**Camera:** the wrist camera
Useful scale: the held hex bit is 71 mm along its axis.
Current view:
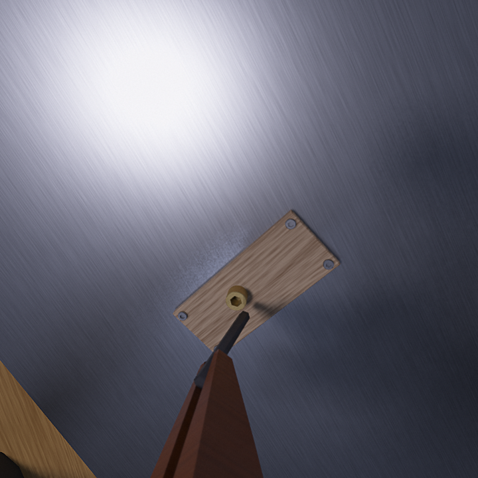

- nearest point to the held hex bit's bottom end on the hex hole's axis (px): [234, 307]
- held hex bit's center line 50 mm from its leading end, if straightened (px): [234, 367]
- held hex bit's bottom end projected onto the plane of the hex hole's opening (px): [246, 308]
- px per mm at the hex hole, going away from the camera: 1.4
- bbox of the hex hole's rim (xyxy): [230, 296, 241, 306]
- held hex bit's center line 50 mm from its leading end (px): [216, 358]
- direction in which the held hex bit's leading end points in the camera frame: [0.29, -0.22, 0.93]
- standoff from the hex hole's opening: 9 mm
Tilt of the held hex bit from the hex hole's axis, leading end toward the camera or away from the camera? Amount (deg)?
away, 2.4°
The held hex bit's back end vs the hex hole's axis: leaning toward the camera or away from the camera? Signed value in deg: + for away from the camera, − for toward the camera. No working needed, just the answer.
-2.4
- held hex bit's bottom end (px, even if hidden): [244, 315]
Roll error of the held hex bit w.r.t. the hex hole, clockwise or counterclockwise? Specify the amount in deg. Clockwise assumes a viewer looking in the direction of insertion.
counterclockwise, 3.7°
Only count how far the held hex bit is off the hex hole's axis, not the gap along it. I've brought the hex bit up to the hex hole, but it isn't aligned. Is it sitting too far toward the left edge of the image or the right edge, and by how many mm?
The right edge, 8 mm
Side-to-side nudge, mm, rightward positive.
-8 mm
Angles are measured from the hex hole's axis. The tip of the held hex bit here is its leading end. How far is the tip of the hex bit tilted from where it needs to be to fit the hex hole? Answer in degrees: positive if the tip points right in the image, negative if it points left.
+11.2°
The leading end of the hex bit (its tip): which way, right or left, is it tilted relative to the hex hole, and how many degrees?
Right, 11.2°
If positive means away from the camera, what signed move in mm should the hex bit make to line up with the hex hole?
-4 mm
